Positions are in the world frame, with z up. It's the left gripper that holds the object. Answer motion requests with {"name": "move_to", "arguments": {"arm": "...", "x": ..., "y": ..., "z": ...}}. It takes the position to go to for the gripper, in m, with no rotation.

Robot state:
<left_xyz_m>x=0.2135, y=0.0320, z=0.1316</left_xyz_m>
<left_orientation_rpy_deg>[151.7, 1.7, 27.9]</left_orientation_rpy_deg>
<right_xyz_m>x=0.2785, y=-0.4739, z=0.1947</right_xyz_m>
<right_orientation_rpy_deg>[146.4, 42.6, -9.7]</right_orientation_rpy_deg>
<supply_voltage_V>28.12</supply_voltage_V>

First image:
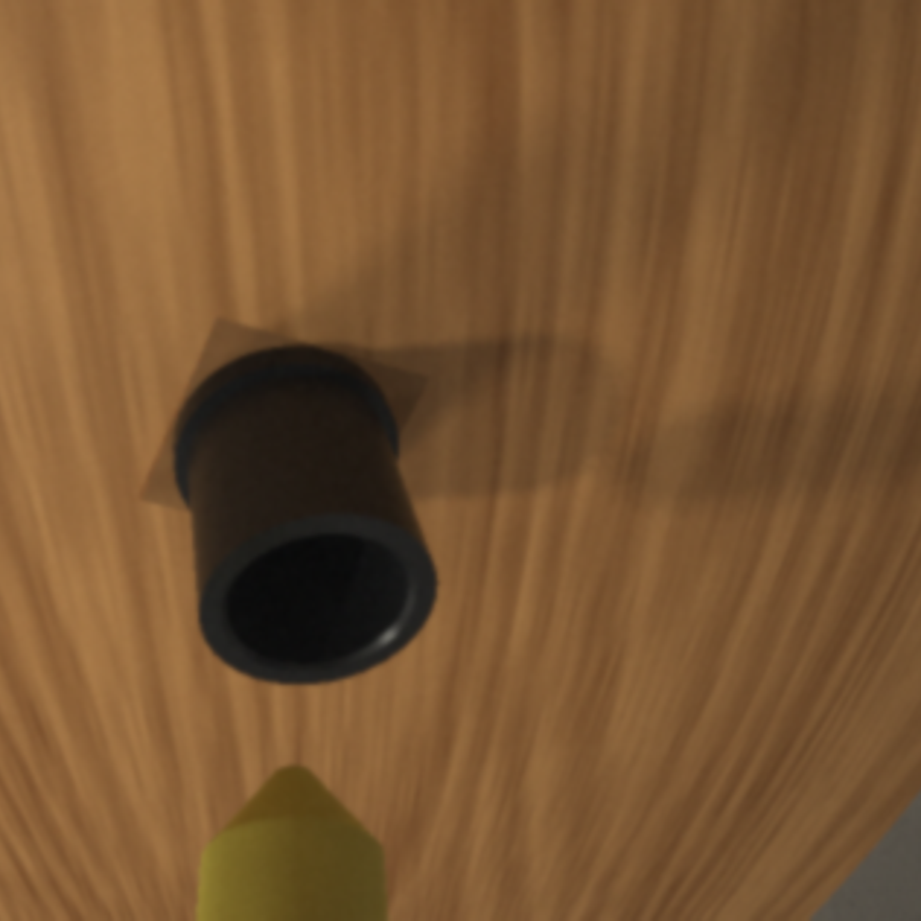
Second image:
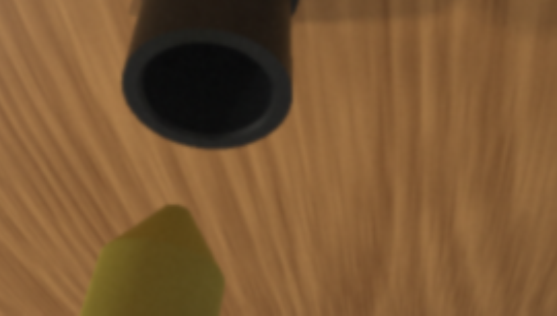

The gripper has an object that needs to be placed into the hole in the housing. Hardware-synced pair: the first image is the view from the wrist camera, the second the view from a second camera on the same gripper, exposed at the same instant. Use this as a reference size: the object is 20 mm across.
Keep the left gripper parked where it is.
{"name": "move_to", "arguments": {"arm": "left", "x": 0.2135, "y": 0.0320, "z": 0.1316}}
